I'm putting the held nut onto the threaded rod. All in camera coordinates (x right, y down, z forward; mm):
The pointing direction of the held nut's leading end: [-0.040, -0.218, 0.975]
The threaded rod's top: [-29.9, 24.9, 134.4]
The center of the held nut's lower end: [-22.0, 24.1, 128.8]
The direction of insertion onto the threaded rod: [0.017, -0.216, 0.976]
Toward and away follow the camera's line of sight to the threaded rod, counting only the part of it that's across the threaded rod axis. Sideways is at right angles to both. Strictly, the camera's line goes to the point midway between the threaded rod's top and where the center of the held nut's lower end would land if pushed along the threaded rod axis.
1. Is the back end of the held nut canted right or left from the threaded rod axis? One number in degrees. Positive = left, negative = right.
-3

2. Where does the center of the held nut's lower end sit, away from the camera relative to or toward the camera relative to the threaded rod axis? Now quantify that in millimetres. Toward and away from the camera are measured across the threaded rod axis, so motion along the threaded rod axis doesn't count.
Toward, 5.6 mm

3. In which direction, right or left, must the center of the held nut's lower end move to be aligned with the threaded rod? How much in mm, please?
Left, 6.1 mm
